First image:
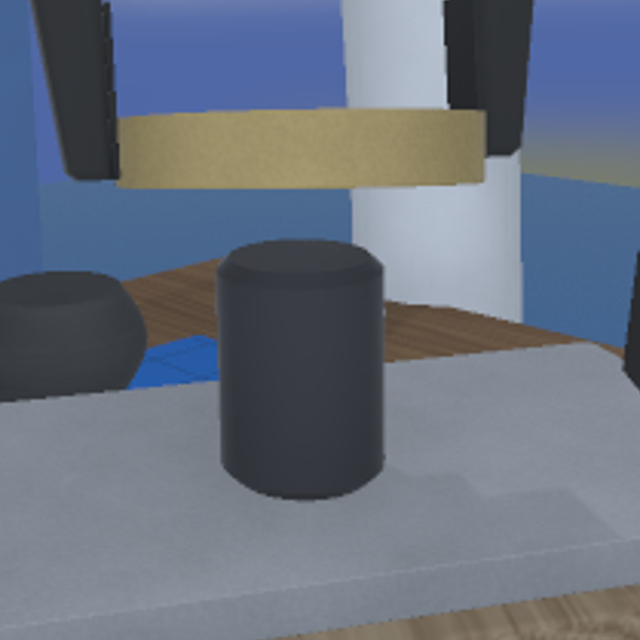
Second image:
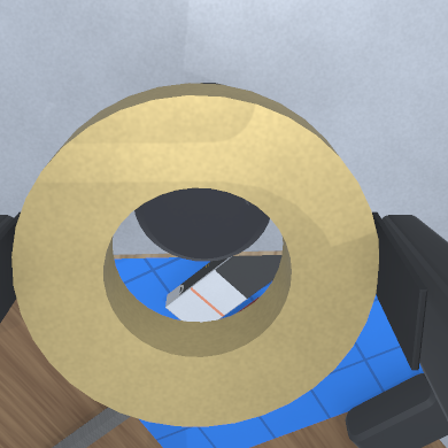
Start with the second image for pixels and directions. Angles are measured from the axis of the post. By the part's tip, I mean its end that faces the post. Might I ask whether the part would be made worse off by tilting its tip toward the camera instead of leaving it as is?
No

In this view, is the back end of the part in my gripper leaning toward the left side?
No

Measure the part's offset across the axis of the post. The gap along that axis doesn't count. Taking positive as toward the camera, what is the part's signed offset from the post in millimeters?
-0.8 mm
